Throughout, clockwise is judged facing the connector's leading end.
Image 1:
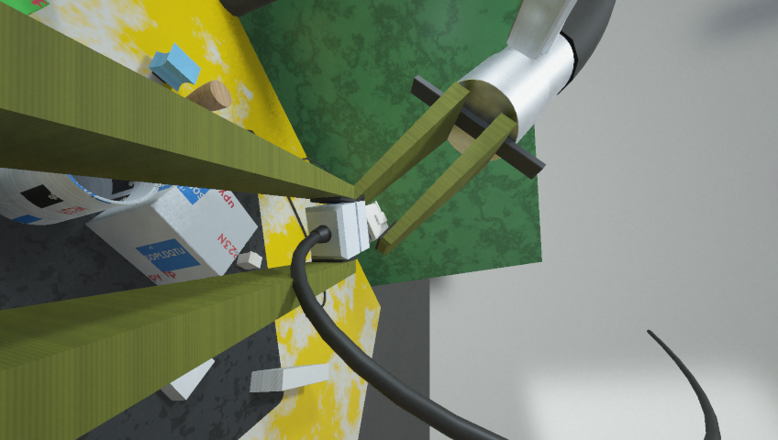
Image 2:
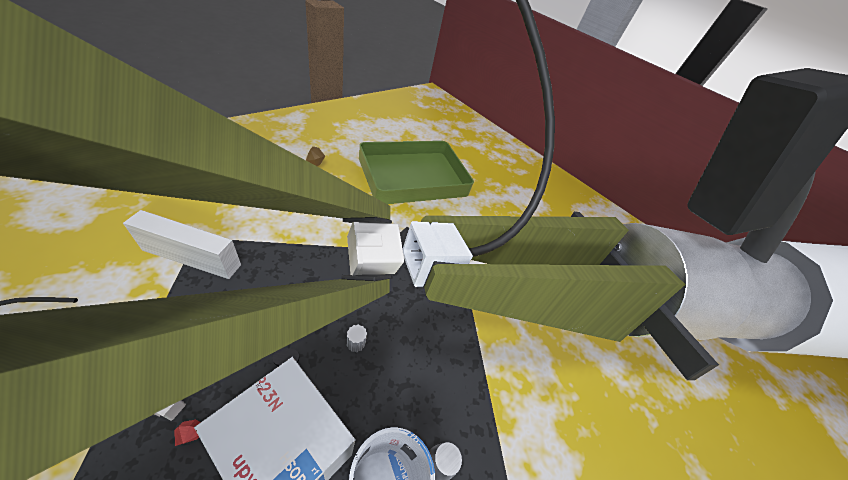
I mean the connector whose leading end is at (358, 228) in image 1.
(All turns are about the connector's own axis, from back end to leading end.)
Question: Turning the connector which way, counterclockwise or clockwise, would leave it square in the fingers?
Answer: counterclockwise

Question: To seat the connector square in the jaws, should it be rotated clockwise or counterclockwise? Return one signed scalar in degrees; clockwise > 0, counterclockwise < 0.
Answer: -27

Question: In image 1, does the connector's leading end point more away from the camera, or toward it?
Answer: toward
